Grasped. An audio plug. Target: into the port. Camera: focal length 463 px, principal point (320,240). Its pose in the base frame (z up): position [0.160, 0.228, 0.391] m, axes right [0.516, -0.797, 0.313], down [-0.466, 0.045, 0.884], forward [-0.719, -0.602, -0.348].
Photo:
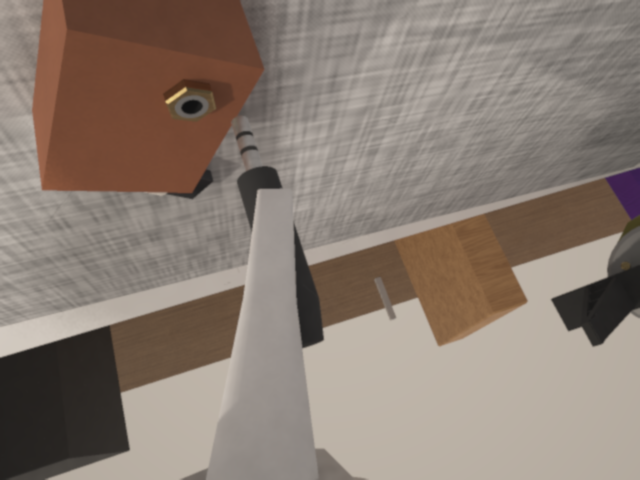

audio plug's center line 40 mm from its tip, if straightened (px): (296,301)
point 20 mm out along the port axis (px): (216,194)
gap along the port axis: 0.0020 m
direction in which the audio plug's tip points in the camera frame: [-0.31, -0.89, 0.32]

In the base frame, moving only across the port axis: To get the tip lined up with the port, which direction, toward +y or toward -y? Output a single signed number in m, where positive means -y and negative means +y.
-0.0093
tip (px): (239,119)
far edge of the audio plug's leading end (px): (239,122)
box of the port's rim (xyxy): [181, 99, 202, 114]
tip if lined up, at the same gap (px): (194,115)

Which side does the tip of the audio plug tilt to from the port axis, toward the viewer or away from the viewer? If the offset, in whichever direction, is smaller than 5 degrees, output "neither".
neither

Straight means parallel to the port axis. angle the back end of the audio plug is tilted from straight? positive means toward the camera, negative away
-2°
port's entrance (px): (192,106)
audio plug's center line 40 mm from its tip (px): (296,303)

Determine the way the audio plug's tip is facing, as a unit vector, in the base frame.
[0.03, 0.01, -1.00]

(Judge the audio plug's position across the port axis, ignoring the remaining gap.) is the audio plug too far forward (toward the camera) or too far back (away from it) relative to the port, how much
too far back, 4.5 mm

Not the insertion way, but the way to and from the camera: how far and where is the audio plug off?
4.5 mm too far from the camera

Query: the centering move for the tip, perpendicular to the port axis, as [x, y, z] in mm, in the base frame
[-0.4, 9.3, 0.0]
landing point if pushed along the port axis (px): (236,111)
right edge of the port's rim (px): (202,104)
